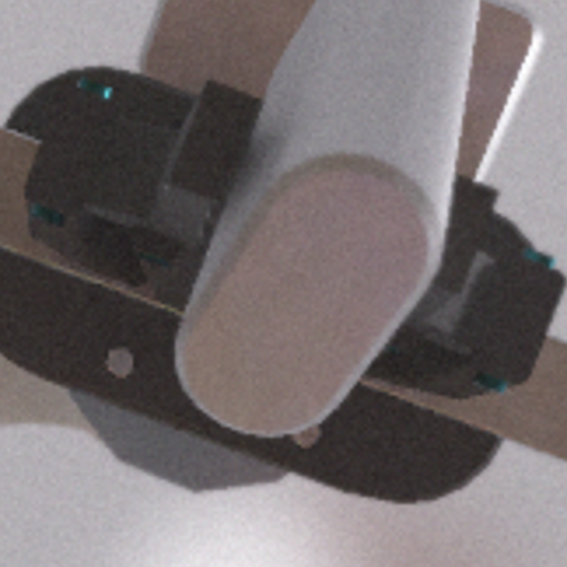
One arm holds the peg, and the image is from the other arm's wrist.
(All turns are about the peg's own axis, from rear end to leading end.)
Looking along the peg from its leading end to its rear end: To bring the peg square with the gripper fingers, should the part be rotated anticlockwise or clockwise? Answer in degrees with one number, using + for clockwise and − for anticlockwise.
-10

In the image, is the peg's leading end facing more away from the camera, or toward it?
toward
